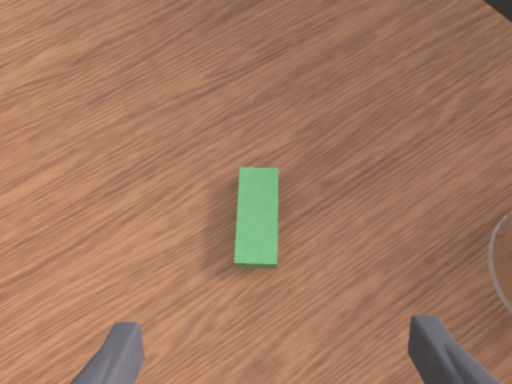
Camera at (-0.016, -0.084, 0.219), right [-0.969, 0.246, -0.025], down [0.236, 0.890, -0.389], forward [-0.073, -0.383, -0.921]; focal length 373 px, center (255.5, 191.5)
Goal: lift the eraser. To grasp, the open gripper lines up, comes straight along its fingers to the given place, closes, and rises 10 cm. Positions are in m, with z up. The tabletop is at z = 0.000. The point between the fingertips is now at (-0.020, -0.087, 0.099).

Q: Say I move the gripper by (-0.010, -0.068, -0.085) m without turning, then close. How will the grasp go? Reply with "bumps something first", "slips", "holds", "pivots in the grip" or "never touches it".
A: holds

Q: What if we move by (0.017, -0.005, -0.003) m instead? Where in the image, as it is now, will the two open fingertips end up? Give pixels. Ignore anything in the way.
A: (87, 339) and (345, 334)
